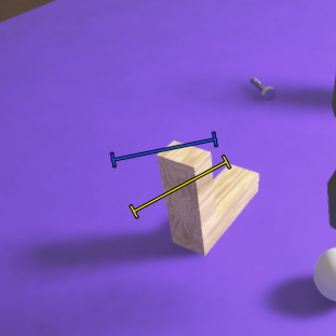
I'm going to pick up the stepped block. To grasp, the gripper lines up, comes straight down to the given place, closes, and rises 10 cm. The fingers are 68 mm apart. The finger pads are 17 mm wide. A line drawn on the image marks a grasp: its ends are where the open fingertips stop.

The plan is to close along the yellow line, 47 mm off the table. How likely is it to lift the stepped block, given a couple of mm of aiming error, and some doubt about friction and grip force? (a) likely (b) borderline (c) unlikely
a
